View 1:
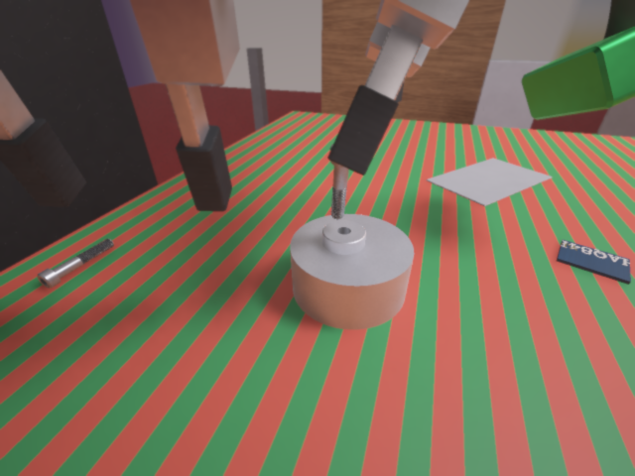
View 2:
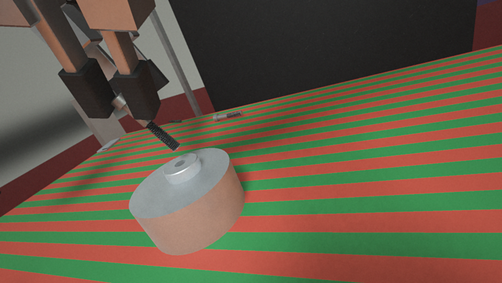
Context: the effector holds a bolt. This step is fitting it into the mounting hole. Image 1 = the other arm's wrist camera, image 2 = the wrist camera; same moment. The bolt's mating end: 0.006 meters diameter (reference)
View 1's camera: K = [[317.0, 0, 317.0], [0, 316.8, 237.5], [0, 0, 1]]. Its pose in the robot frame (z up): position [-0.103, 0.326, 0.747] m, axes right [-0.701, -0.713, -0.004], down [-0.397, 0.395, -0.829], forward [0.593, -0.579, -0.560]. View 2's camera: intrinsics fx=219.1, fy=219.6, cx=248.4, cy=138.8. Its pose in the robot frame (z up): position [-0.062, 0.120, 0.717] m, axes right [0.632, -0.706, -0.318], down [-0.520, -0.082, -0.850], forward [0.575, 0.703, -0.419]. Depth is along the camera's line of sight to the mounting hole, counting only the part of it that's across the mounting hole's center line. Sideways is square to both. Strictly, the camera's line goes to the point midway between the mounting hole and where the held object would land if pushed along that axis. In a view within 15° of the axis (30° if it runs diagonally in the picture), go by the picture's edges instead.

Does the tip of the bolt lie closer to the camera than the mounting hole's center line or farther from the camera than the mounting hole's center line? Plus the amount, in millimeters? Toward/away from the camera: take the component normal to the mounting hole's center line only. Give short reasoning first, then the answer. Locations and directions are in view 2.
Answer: View 2: tip at x=176, y=147, mounting hole at x=180, y=163
View 1: tip at x=337, y=214, mounting hole at x=344, y=230
Let g be the gap along the axis, d the offset away from view 2's camera, and s the offset to the right in view 2
s ≈ 2.4 mm
In view 2 it looks 8.2 mm out along the axis: 0.92 g + 0.39 d = 8.2
In view 1 it looks -3.4 mm across the axis (right is positive): -0.86 d - 0.5 s = -3.4
Solving: g = 7.8 mm, d = 2.6 mm
So: farther, 2.6 mm

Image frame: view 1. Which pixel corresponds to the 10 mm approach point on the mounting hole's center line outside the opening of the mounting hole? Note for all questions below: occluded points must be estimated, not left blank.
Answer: x=345, y=211

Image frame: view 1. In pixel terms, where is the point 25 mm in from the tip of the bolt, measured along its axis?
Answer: x=340, y=174

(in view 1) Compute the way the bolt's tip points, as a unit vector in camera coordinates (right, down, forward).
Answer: [0.00, 0.56, 0.83]

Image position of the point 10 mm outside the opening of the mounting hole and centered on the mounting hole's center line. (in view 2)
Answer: x=171, y=148

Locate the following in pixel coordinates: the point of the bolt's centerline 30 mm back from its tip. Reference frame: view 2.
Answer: x=131, y=108

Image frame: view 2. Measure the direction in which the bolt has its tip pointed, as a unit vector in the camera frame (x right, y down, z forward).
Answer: [0.64, 0.67, 0.36]

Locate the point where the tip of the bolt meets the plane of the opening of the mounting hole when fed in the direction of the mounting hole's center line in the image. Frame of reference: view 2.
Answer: x=183, y=159

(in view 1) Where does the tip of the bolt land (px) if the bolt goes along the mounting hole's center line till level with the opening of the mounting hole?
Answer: x=336, y=229

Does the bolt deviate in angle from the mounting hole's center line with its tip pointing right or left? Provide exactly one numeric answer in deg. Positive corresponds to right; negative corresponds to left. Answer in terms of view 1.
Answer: -2
